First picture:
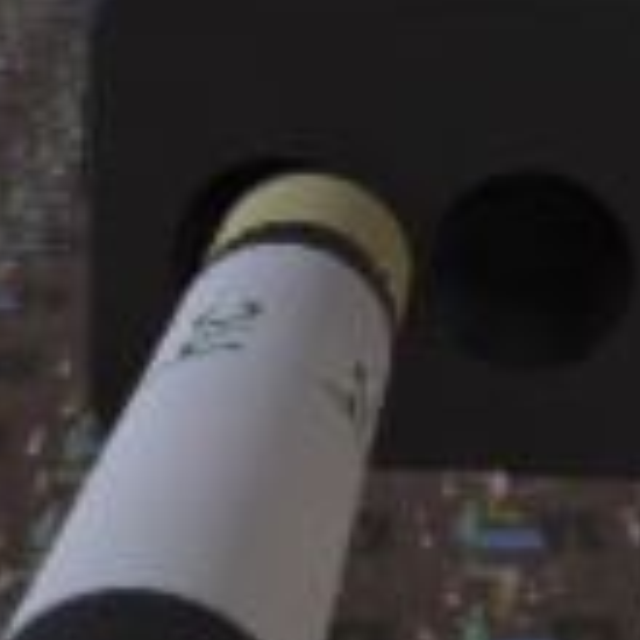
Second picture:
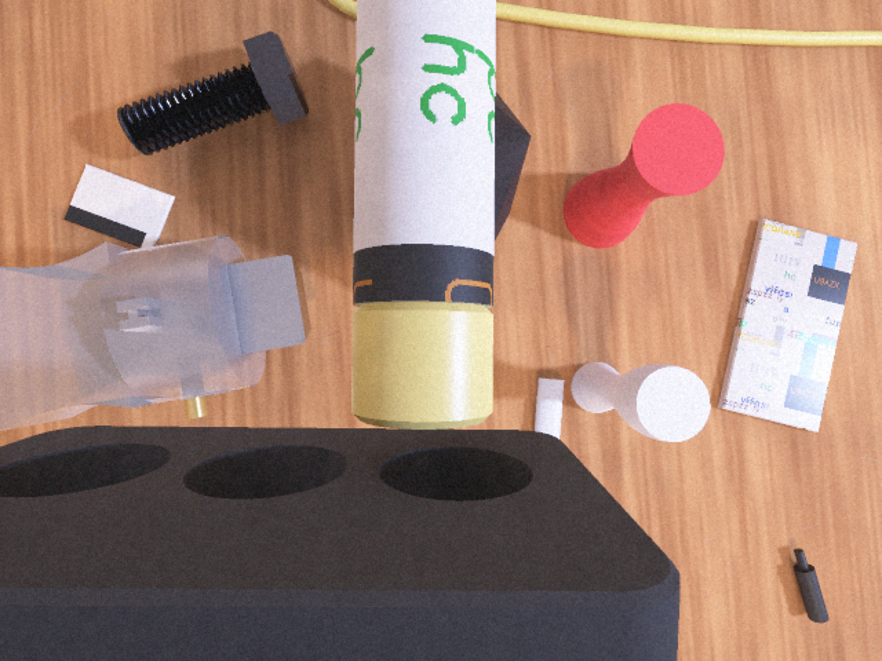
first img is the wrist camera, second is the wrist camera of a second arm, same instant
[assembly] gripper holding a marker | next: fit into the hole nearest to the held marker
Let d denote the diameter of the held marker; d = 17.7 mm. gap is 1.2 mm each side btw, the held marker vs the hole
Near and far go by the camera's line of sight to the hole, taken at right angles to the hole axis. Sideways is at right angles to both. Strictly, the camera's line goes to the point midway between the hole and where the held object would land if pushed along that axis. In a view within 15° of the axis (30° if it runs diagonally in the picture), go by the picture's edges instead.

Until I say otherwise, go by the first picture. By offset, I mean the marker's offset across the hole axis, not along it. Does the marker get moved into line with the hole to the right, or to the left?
left

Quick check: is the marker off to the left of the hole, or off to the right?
It's off to the right.

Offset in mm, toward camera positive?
4 mm

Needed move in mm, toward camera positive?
-4 mm

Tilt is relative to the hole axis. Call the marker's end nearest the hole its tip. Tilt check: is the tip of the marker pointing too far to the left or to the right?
left

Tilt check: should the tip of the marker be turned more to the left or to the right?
right

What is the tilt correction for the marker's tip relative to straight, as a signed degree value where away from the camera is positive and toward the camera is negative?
+4°
